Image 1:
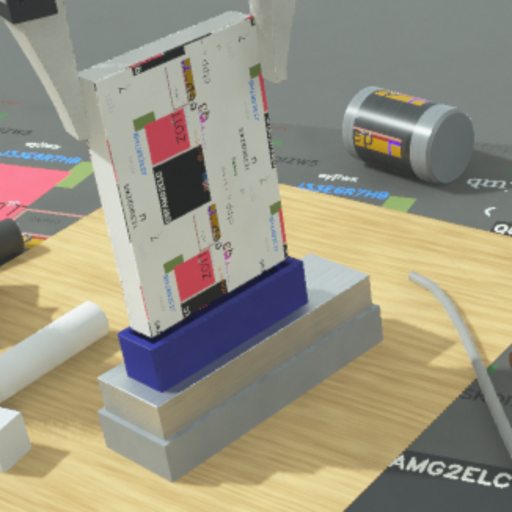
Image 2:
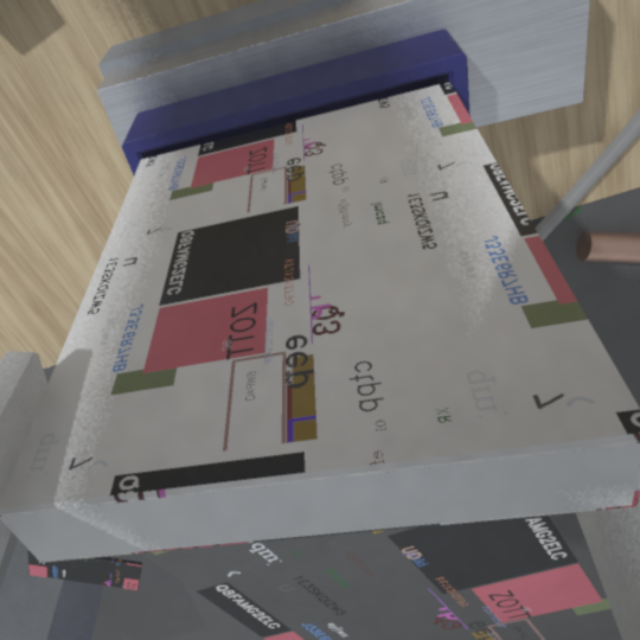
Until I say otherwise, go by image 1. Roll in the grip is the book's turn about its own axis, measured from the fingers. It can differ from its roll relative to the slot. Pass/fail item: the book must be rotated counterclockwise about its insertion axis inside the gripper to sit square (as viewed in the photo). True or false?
False
